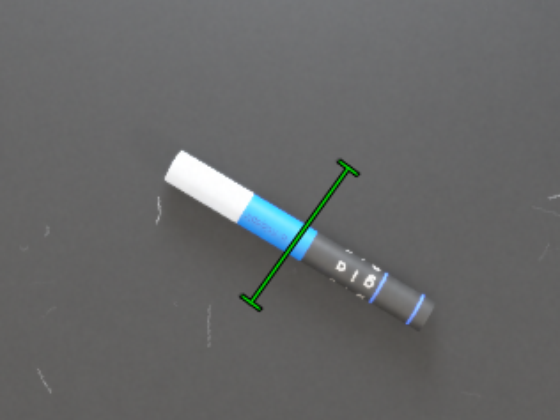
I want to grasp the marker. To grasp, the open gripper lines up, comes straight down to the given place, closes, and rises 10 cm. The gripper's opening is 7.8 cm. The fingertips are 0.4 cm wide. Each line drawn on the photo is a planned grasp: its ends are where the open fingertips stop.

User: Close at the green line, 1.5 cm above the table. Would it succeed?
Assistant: No
